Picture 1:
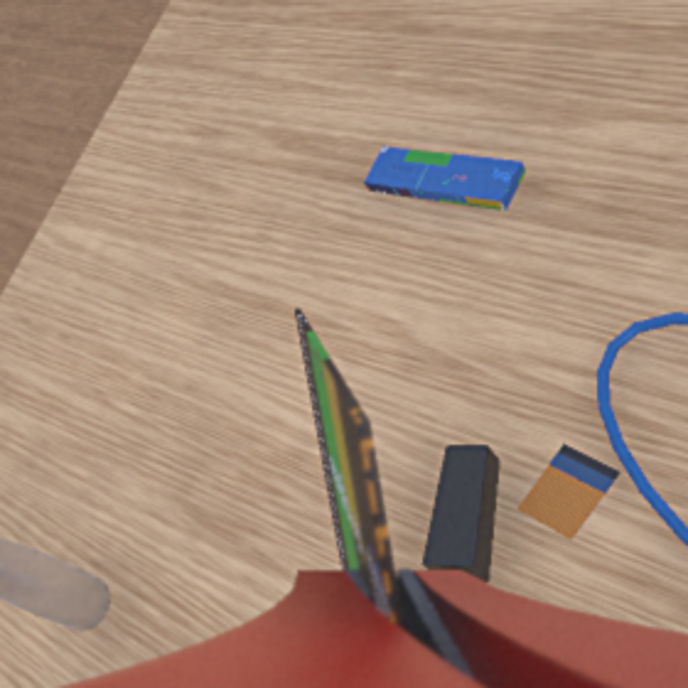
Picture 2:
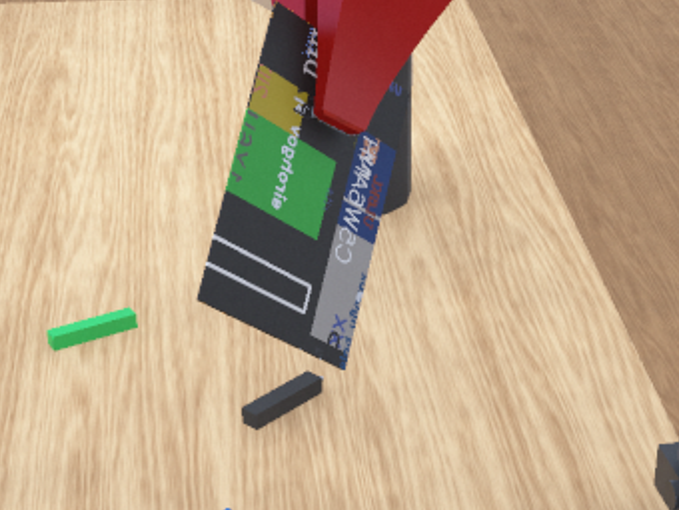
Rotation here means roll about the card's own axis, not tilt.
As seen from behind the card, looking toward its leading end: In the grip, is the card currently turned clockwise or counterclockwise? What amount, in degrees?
Counterclockwise, 12.0°
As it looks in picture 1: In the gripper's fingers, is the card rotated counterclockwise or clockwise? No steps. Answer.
Counterclockwise
